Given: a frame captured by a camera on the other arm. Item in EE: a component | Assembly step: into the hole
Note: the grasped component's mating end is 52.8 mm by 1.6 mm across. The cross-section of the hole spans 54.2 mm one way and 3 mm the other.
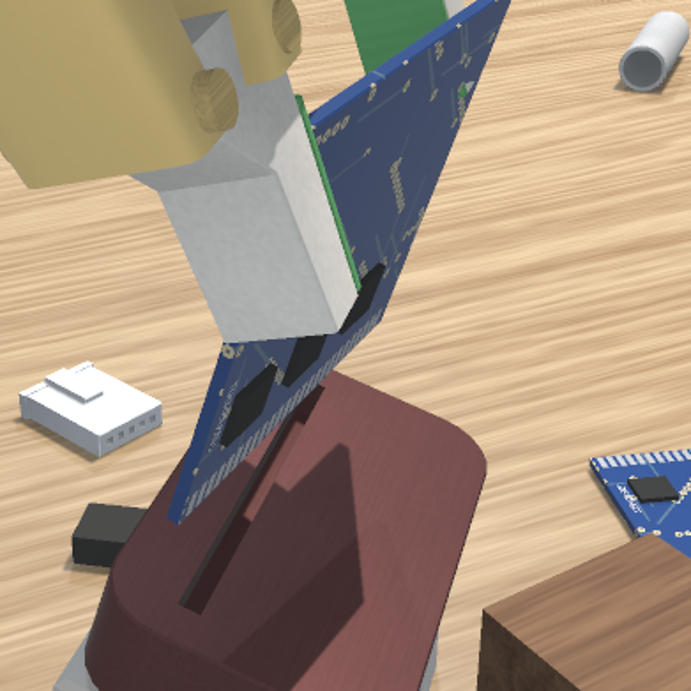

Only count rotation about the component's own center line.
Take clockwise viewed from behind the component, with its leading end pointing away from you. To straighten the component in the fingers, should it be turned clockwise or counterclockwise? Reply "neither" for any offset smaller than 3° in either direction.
counterclockwise
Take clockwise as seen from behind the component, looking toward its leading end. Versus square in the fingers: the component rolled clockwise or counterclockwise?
clockwise
